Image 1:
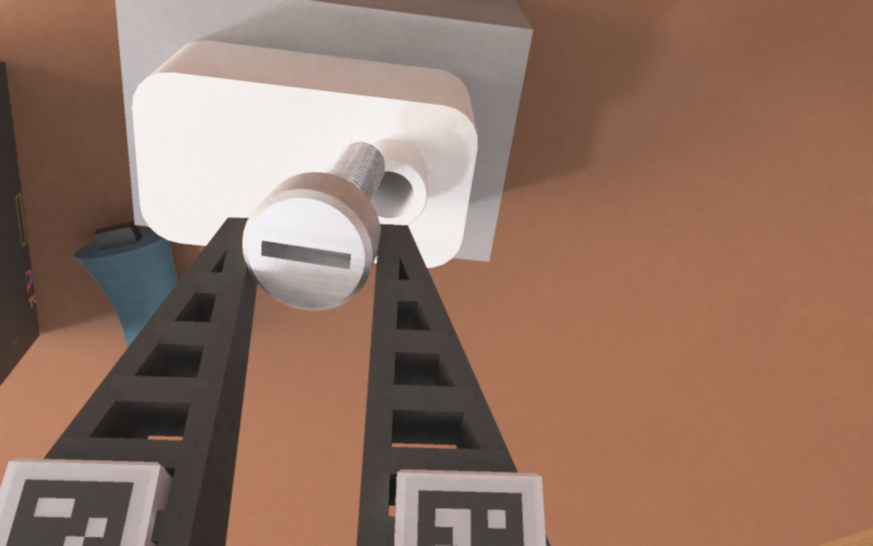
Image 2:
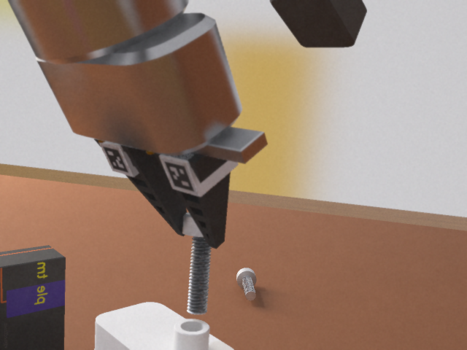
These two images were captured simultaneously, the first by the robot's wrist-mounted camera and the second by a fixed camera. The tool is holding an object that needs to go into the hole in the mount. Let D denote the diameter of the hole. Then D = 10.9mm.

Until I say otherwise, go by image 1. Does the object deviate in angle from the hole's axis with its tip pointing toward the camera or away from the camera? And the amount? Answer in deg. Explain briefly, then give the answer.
Tip at [361, 164]
30 mm back along its center line: [330, 214]
If it were straight, that would be at [349, 232]
The difference has a component of 14.7 px toward the camera
At about 5.39 px/mm, that's 14.7 / 5.39 = 2.7 mm
Its tail end leans asin(2.7 / 30) = 5° that way, so its tip points away from the camera
Final answer: away, 5°

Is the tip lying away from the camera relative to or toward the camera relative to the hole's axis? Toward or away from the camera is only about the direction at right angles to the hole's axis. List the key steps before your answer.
Image 1: tip at [361, 164], hole at [388, 195]
Image 2: tip at [197, 311], hole at [192, 326]
Let g be the gap along the axis, d the offset away from image 1's camera, and s the offset to the right in image 1
s ≈ -6.3 mm
In image 1 it looks -5.6 mm out along the axis: 0.41 g + 0.91 d + 0.04 s = -5.6
In image 2 it looks 6.8 mm out along the axis: 0.9 g - 0.27 d - 0.35 s = 6.8
Solving: g = 2.9 mm, d = -7.2 mm
Final answer: toward

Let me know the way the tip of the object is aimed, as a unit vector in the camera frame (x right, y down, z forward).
[0.08, -0.41, 0.91]

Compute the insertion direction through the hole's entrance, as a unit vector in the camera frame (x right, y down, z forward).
[-0.02, -0.50, 0.86]

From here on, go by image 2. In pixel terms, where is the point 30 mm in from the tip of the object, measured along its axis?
[201, 250]

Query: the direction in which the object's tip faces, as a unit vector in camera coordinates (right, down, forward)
[-0.07, 1.00, 0.03]

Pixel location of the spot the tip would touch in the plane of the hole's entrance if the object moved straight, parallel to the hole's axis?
[196, 317]

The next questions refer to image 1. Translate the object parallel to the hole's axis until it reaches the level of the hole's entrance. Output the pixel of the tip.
[362, 159]

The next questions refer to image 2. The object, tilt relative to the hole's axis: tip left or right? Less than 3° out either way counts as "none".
none

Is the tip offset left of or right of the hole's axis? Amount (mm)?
right, 1.9 mm

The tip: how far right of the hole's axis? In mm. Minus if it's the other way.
1.9
